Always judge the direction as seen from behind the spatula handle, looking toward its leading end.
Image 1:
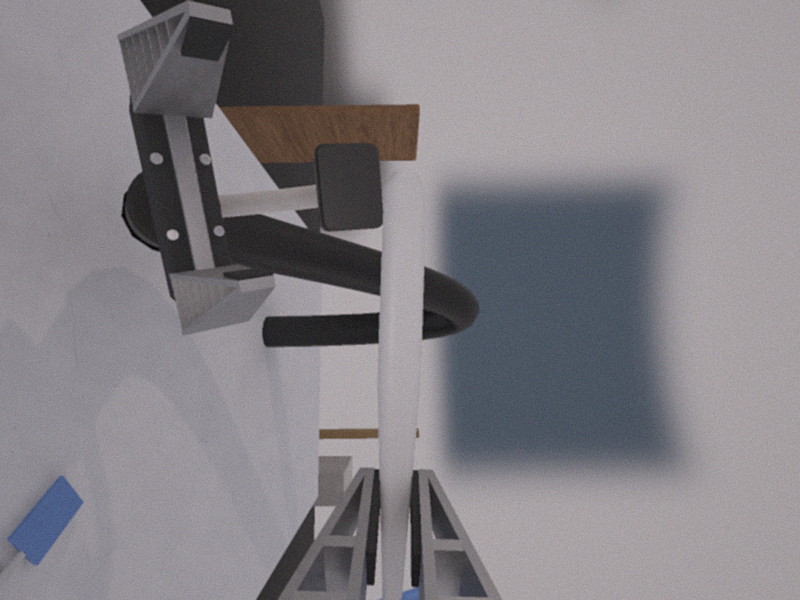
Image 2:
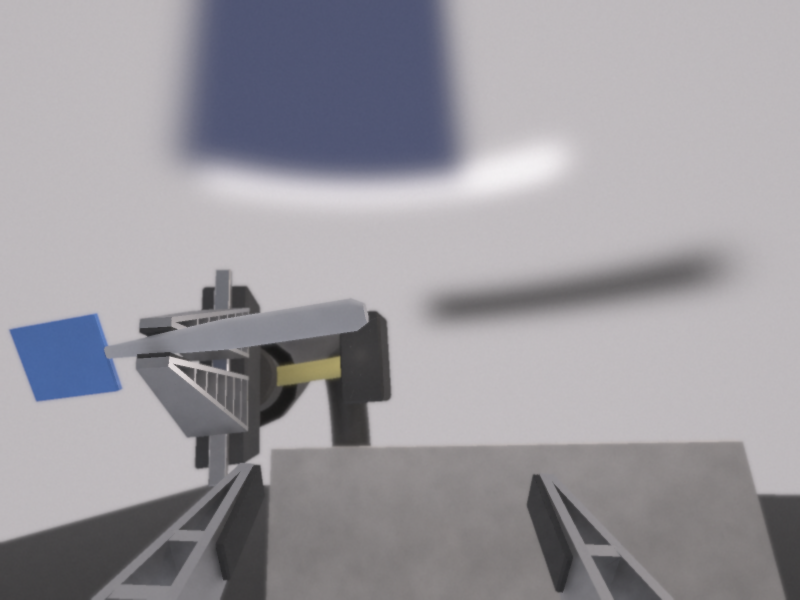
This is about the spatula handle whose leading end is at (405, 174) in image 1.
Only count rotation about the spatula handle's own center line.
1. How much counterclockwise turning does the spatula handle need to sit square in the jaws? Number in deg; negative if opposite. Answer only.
25.6

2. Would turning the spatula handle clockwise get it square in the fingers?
No
